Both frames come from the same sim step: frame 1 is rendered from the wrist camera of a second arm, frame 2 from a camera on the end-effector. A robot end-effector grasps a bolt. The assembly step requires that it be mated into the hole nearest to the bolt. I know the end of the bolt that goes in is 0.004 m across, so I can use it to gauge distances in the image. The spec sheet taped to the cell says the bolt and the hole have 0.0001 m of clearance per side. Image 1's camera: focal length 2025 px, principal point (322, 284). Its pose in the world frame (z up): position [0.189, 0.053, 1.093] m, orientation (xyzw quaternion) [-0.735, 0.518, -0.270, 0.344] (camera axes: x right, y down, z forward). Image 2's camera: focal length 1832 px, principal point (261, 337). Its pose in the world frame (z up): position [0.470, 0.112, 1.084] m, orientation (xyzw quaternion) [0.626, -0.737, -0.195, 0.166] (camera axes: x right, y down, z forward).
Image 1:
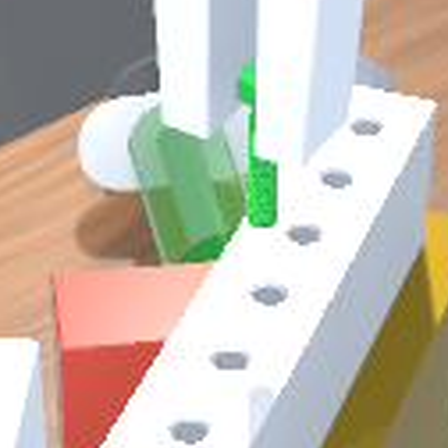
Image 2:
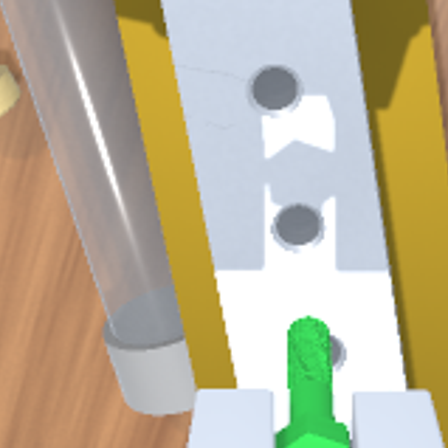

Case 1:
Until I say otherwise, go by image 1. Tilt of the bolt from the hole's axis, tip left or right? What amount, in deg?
0.0°
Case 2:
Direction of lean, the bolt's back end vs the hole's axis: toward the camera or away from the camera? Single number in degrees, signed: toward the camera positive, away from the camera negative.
0.0
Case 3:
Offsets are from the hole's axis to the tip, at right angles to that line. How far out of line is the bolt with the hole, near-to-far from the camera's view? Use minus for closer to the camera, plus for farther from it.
-3 mm
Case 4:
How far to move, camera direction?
3 mm away from the camera.
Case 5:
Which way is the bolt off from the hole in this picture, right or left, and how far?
Left, 1 mm
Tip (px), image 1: (262, 221)
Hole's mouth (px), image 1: (268, 293)
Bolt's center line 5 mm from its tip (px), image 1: (263, 189)
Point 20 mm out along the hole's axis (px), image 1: (272, 171)
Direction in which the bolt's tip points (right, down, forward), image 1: [-0.04, 0.79, 0.62]
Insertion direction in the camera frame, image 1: [-0.04, 0.79, 0.62]
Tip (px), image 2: (308, 333)
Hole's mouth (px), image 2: (298, 228)
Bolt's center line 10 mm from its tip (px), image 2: (310, 390)
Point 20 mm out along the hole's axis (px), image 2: (302, 329)
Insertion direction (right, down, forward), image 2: [0.00, -0.49, 0.87]
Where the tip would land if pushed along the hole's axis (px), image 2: (305, 261)
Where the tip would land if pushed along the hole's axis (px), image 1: (260, 309)
